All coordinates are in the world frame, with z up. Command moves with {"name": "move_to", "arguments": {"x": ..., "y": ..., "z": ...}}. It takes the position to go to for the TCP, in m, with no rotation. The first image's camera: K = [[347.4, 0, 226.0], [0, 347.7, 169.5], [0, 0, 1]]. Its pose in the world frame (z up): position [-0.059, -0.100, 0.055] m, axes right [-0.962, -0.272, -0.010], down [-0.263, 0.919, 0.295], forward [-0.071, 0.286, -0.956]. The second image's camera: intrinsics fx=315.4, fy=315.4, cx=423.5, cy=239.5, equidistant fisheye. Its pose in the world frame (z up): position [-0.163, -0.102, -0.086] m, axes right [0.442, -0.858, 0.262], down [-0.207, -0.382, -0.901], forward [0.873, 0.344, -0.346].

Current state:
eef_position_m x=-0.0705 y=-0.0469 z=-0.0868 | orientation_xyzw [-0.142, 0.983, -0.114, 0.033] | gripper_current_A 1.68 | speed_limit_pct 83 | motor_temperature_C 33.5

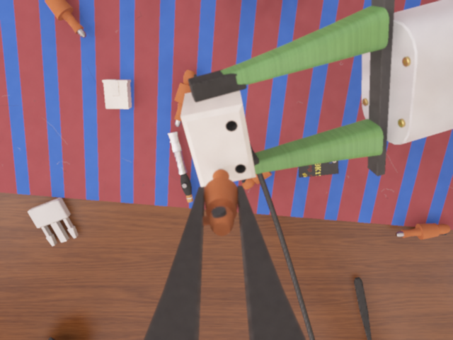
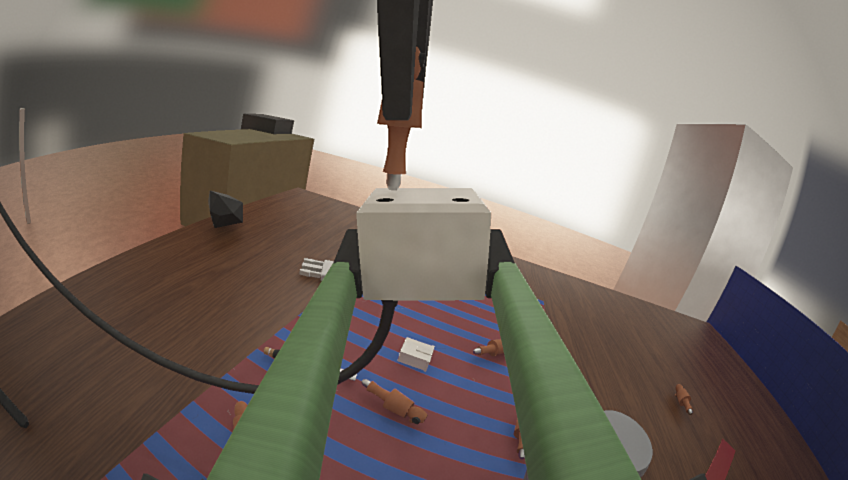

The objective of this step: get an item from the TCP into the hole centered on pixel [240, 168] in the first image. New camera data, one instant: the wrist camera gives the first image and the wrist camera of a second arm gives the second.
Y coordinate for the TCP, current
-0.0469
